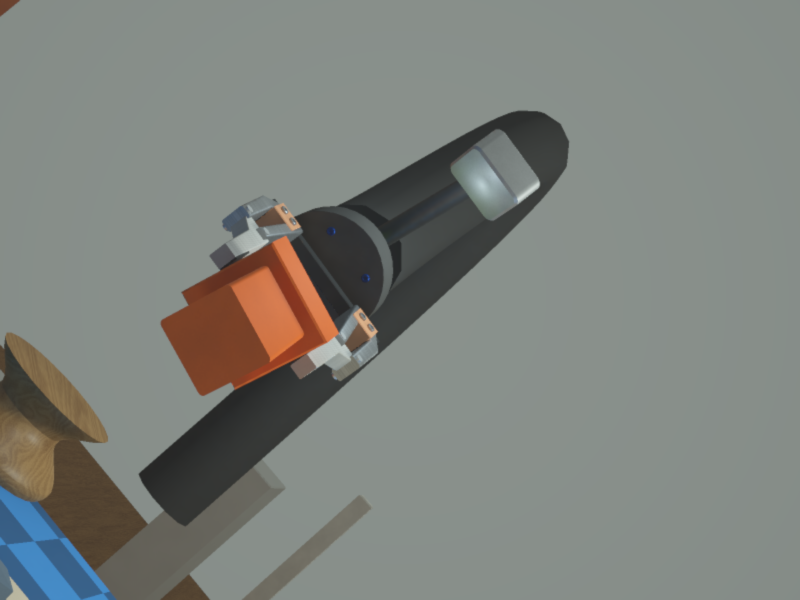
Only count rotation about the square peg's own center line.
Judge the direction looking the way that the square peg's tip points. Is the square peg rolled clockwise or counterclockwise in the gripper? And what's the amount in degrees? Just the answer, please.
8 deg counterclockwise
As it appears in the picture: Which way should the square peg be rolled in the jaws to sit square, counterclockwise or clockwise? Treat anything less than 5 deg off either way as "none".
counterclockwise
